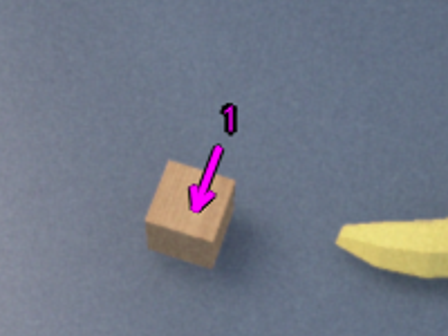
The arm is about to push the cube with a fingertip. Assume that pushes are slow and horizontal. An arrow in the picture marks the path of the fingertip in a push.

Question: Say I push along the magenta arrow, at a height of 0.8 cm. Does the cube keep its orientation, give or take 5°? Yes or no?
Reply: Yes
